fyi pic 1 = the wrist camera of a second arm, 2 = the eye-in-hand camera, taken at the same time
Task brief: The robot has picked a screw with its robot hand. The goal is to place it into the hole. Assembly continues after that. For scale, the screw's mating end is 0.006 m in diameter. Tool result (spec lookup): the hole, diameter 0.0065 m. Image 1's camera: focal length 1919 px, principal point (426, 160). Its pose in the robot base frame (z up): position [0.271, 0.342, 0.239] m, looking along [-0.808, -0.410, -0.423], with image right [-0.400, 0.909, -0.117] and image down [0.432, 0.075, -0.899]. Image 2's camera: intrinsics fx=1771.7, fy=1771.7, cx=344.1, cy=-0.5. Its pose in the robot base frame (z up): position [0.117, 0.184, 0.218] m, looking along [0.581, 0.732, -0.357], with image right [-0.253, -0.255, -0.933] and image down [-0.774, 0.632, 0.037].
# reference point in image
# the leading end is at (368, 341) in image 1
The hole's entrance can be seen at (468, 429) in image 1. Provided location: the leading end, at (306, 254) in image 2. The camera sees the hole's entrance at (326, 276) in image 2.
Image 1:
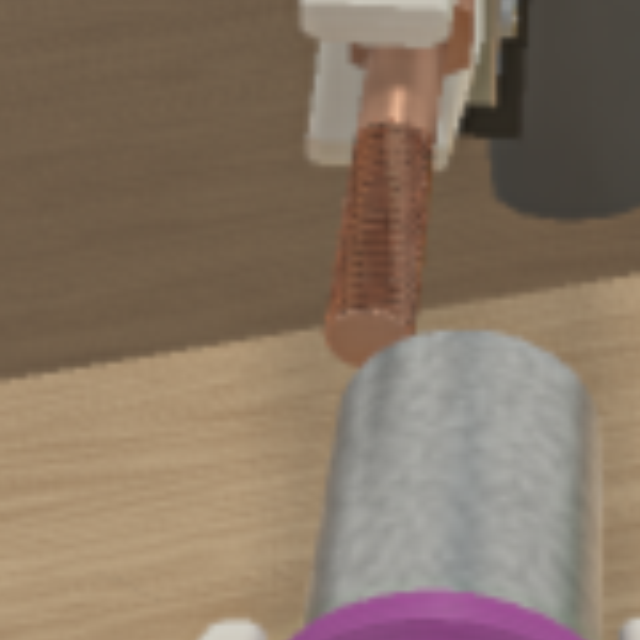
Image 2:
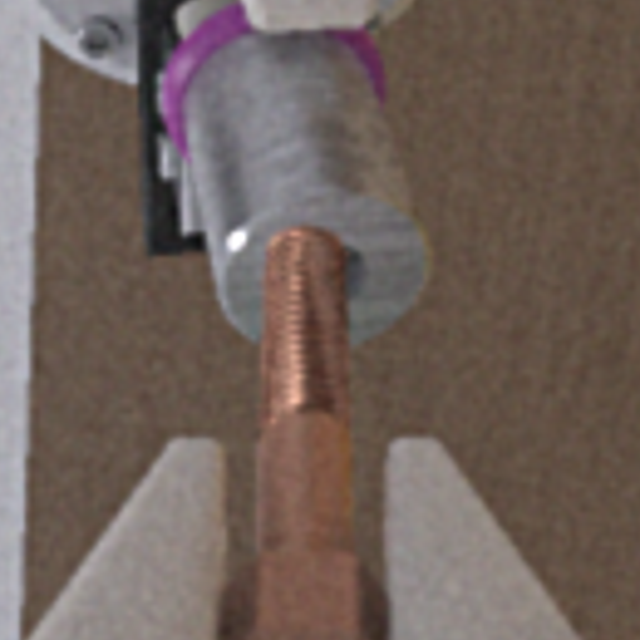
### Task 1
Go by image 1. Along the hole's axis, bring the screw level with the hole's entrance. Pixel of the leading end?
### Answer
(360, 392)

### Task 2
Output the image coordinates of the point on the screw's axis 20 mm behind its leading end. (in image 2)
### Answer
(305, 467)

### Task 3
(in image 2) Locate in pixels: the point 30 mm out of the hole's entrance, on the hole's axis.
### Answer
(415, 593)

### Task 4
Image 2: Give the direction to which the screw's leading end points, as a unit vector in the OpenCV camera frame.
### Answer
[-0.02, -0.54, 0.84]

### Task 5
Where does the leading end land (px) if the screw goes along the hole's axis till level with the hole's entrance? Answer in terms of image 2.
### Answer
(294, 210)

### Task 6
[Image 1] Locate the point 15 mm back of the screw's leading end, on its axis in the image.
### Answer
(390, 179)

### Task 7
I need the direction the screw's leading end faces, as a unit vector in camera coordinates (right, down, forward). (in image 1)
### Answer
[-0.08, 0.69, -0.72]

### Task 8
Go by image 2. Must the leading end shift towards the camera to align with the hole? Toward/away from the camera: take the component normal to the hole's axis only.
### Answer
No

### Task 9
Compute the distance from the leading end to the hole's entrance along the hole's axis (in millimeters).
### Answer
5

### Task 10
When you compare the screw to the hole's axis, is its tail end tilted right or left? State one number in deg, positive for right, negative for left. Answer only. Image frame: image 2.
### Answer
-10

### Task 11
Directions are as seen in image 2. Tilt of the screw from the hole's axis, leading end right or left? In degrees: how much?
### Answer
10° right

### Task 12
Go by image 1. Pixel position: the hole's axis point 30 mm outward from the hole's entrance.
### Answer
(489, 165)

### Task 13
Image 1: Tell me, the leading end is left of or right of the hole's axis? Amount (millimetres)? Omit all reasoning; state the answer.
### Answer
7 mm left

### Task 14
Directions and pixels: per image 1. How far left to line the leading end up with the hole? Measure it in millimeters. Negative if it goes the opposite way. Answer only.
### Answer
-7
